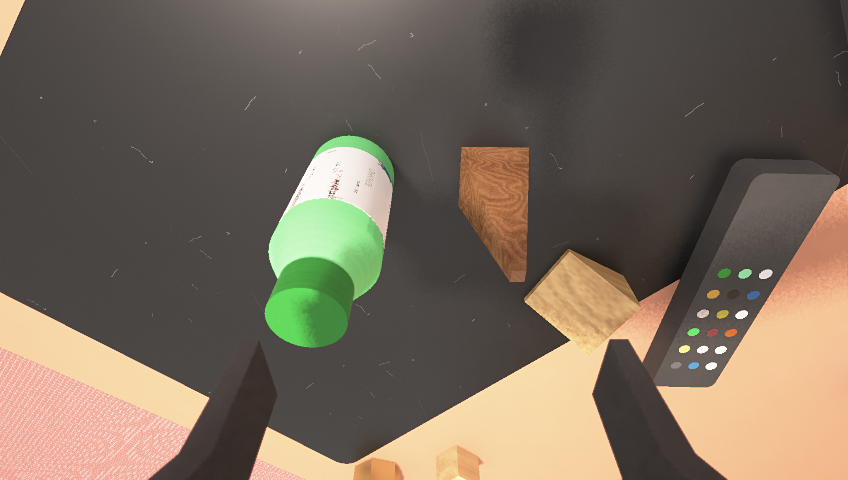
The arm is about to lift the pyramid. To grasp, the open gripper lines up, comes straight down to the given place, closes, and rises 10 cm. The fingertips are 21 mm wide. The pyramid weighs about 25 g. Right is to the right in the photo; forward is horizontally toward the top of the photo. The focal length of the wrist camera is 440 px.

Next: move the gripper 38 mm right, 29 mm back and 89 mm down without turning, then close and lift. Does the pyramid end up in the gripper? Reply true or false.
true
